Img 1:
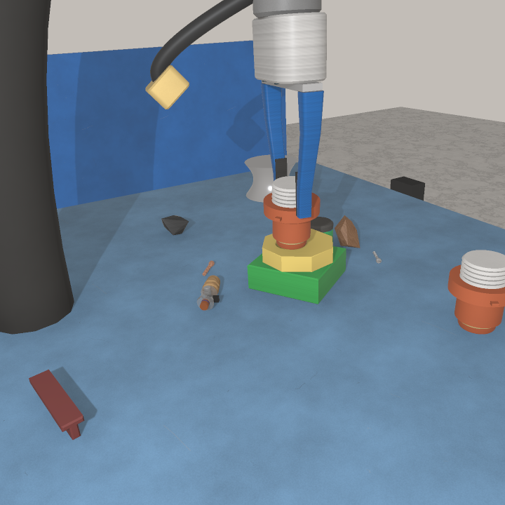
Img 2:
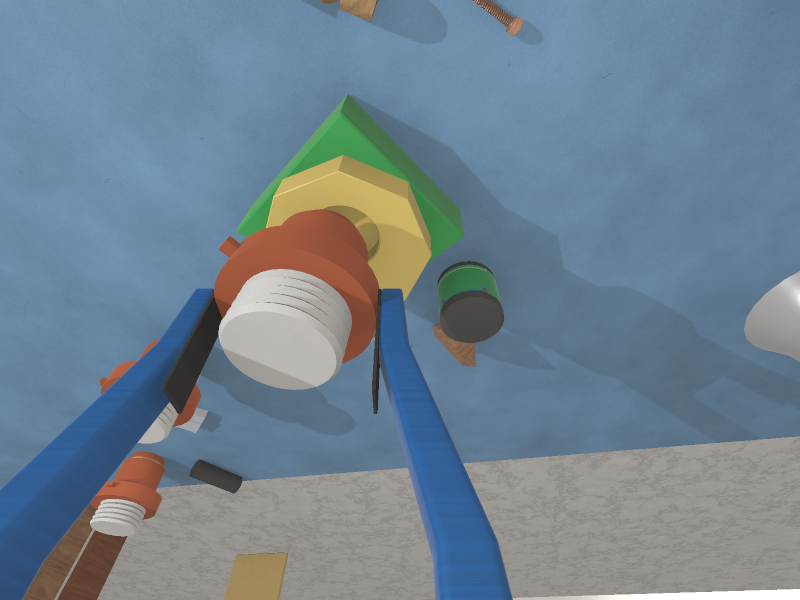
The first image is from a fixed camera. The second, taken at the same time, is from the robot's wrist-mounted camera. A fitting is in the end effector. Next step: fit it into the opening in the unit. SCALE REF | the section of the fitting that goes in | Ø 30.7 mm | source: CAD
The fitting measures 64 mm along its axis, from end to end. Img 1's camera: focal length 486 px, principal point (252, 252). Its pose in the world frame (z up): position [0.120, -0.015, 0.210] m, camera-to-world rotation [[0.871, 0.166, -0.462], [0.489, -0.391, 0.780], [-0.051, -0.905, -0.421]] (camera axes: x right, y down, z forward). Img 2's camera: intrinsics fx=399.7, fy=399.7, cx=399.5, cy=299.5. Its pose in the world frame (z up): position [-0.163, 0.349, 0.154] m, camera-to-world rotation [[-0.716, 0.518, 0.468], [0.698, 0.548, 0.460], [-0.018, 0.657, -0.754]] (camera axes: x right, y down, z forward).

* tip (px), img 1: (291, 242)
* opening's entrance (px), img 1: (290, 243)
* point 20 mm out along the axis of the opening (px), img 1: (290, 225)
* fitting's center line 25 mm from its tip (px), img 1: (291, 220)
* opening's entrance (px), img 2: (343, 239)
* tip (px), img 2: (327, 240)
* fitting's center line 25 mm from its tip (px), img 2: (312, 275)
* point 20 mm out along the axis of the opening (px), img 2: (336, 266)
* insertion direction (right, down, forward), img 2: [0.02, -0.66, 0.75]
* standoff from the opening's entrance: 3.3 mm
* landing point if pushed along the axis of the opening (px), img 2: (328, 236)
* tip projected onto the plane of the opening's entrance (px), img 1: (291, 245)
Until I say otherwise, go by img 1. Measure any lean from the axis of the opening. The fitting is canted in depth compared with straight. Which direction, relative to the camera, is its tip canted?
Away from the camera
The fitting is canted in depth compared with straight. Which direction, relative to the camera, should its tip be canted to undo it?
Toward the camera
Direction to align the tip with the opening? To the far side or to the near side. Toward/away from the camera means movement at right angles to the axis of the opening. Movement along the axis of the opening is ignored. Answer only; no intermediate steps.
far side
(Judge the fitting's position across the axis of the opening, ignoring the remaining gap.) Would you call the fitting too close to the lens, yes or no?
Yes
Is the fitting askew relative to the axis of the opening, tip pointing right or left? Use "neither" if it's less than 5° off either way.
neither
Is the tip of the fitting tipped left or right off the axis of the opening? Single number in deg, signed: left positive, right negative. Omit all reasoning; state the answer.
1
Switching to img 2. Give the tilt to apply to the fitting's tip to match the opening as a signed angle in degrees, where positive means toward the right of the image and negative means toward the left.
-4°
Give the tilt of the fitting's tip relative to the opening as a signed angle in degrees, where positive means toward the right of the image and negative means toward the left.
+4°
